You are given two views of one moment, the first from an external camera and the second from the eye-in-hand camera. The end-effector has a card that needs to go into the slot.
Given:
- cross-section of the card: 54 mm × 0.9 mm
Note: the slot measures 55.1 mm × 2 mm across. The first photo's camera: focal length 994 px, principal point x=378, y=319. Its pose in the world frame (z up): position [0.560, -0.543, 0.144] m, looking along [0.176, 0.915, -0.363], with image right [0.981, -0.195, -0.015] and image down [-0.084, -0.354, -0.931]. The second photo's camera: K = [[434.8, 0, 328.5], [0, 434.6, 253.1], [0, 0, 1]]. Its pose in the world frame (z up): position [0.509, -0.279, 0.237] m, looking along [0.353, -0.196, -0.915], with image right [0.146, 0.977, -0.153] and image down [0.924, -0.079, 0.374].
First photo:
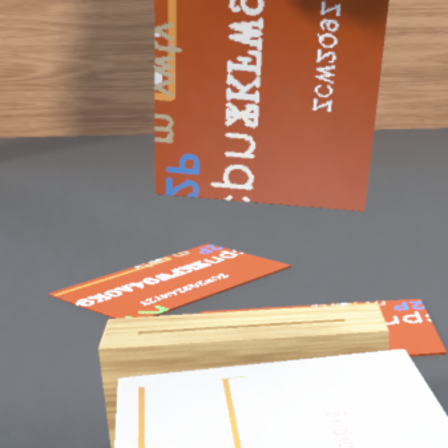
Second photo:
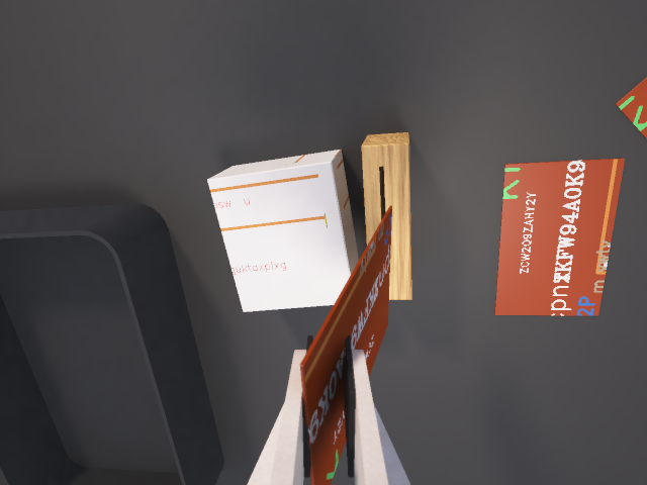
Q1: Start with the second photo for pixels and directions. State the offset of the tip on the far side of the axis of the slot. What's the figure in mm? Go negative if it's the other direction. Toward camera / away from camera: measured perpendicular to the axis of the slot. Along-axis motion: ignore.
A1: 6
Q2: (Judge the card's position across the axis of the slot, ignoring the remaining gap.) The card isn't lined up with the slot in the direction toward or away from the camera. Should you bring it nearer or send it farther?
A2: Nearer
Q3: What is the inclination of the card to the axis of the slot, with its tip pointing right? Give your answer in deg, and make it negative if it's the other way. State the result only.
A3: 10
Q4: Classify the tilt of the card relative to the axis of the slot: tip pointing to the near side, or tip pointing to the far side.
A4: near side
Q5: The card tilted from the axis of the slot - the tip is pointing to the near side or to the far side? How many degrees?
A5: near side, 7°
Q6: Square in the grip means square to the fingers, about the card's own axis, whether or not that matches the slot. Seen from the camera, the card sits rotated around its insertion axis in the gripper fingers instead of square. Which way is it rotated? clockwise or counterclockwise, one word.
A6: counterclockwise
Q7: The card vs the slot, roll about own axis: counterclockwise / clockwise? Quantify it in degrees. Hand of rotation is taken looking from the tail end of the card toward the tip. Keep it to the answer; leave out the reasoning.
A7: clockwise, 4°
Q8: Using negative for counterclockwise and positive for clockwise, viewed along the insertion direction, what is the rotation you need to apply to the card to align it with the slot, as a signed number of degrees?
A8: -4°
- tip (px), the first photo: x=261, y=202
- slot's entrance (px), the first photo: x=242, y=326
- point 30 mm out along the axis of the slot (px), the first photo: x=235, y=217
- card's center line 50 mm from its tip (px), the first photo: x=272, y=7
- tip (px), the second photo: x=389, y=269
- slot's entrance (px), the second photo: x=383, y=226
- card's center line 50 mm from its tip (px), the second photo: x=353, y=352
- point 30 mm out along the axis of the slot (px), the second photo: x=380, y=250
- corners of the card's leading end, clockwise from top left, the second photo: x=389, y=208, x=392, y=209, x=388, y=321, x=386, y=321
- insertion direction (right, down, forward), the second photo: [0.15, -0.37, 0.91]
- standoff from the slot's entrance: 33 mm
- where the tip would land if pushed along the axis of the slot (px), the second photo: x=390, y=240
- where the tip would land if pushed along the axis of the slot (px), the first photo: x=268, y=320
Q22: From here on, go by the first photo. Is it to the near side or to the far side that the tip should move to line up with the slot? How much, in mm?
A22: near side, 3 mm
